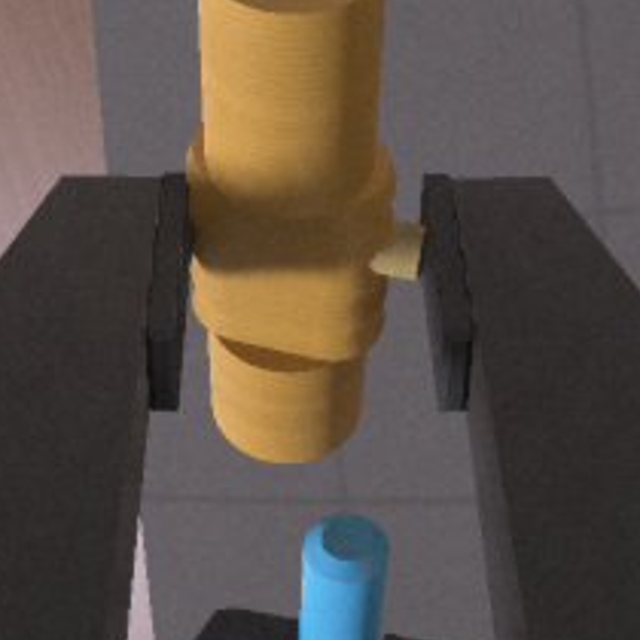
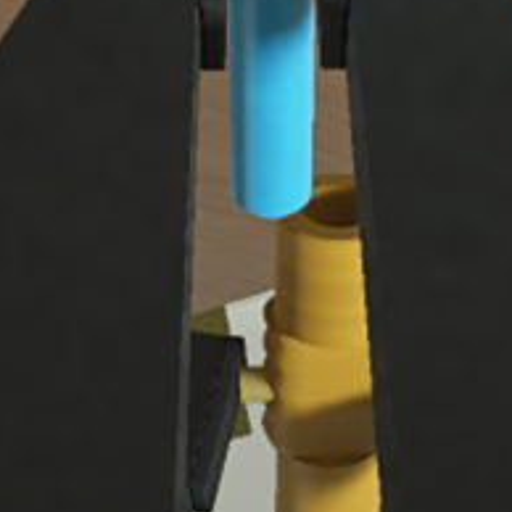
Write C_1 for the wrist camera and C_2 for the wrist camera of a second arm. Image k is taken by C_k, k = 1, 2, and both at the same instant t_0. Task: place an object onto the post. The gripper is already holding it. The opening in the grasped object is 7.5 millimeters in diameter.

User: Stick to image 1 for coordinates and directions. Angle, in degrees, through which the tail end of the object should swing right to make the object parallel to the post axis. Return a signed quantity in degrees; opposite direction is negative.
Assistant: 0
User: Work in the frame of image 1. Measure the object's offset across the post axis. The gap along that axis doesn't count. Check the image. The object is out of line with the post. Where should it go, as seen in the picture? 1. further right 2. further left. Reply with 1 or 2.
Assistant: 1
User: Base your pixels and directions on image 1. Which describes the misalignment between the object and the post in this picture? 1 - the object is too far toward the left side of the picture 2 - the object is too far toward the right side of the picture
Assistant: 1
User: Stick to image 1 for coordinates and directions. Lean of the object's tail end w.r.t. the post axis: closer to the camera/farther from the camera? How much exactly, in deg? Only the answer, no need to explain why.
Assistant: 5° closer
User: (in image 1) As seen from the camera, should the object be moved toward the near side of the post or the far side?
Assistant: near
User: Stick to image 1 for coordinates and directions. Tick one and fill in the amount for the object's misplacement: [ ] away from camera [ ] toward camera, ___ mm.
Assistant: Away from camera, 8.7 mm
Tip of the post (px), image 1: (347, 539)
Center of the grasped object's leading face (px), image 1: (287, 401)
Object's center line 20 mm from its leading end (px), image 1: (289, 251)
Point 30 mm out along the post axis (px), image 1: (366, 297)
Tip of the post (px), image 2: (271, 202)
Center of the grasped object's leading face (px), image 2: (339, 205)
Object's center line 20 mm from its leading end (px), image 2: (333, 360)
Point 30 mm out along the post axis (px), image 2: (270, 423)
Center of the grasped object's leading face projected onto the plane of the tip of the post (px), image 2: (341, 149)
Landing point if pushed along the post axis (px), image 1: (286, 451)
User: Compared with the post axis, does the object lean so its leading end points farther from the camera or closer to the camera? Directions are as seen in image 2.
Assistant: Farther
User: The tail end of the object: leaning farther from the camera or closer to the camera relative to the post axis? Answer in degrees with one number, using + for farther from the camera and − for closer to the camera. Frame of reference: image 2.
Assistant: -5
